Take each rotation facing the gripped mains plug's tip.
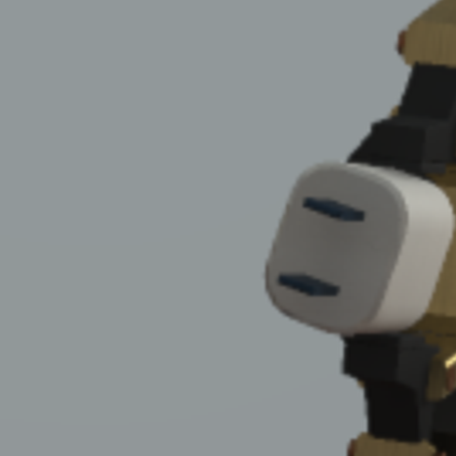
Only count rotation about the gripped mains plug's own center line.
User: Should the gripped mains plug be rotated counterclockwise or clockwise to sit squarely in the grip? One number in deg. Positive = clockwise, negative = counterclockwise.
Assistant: -12
